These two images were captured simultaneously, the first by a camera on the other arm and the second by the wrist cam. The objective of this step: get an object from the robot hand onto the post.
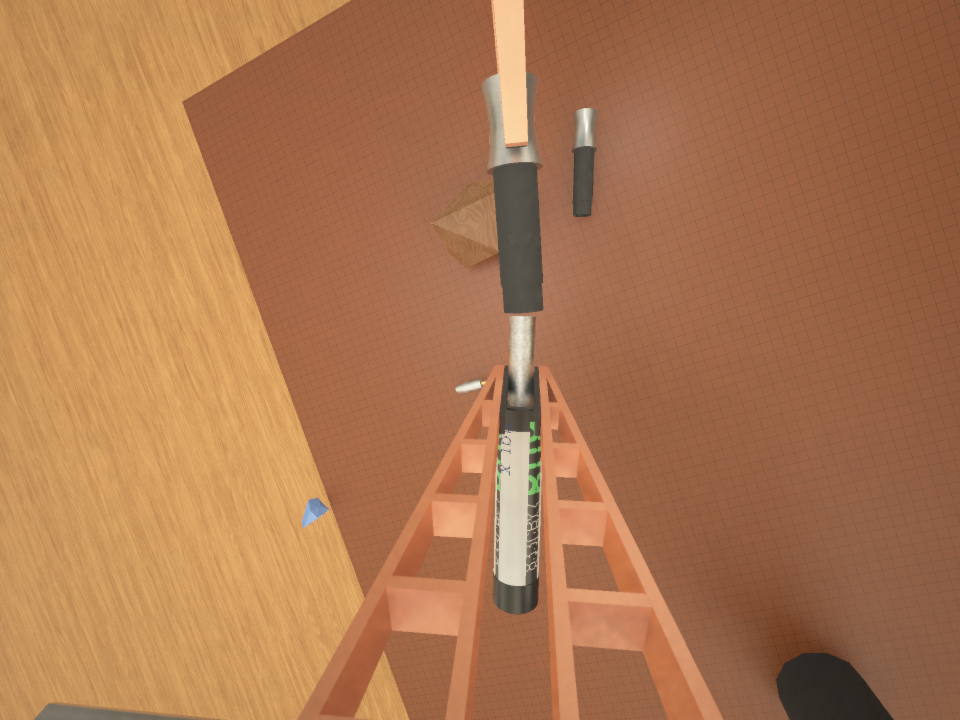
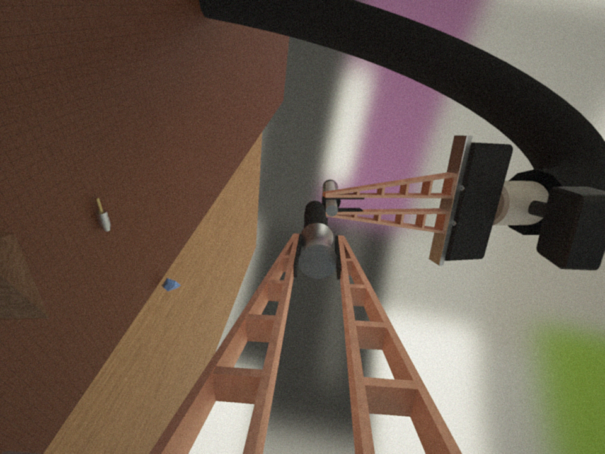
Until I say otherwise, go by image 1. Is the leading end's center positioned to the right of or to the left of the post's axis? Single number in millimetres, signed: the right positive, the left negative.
+0.3

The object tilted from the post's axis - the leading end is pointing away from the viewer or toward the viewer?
away

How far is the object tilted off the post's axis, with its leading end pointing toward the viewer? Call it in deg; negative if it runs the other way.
-4

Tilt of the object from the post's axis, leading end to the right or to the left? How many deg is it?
right, 5°

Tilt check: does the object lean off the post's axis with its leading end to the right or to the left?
right

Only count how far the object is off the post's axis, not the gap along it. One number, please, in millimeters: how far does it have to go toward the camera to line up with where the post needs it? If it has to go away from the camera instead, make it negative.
+13.7 mm

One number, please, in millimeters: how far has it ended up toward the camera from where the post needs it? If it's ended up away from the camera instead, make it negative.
-13.7 mm
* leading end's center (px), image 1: (523, 311)
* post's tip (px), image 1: (522, 316)
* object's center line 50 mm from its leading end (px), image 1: (515, 177)
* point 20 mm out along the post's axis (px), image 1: (524, 259)
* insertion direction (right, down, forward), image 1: [-0.02, 0.99, 0.12]
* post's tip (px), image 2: (331, 210)
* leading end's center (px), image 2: (314, 209)
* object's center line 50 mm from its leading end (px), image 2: (316, 236)
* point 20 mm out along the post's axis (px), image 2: (332, 217)
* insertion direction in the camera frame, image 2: [0.08, -0.31, 0.95]
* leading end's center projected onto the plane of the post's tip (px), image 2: (314, 209)
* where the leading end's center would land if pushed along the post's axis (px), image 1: (523, 315)
